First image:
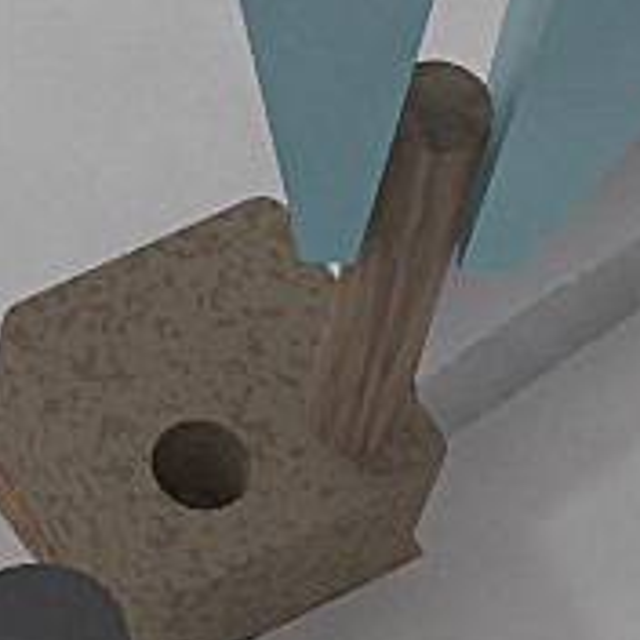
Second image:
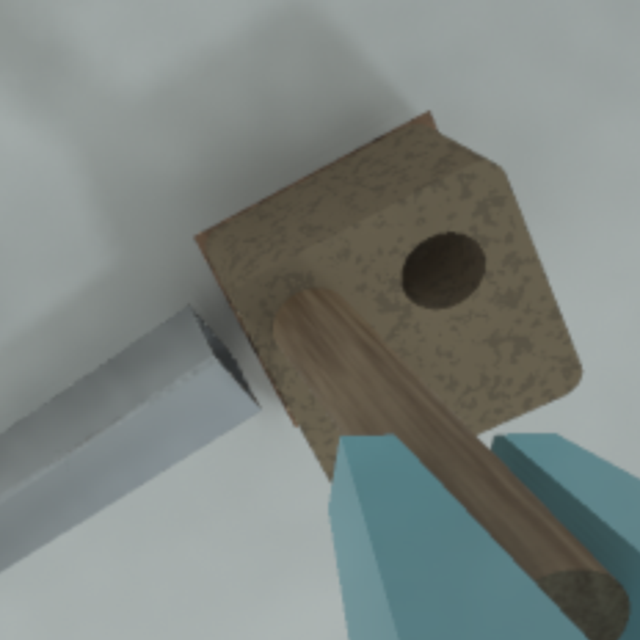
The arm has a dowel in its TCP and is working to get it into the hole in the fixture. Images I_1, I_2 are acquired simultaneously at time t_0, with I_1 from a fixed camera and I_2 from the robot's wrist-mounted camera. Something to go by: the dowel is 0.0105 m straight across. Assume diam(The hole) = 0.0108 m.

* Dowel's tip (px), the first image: (353,410)
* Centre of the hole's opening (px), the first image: (201,464)
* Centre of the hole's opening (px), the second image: (443,271)
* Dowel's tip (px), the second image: (312,324)
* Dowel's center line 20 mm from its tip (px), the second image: (368,391)
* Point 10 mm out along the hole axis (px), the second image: (475,299)
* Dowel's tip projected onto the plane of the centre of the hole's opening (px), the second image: (310,321)
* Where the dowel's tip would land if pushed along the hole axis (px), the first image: (351,415)
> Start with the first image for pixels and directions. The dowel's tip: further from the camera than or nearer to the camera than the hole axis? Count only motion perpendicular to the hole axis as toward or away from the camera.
Further
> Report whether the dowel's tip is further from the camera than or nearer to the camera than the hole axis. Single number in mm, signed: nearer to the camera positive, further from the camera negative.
-11.9
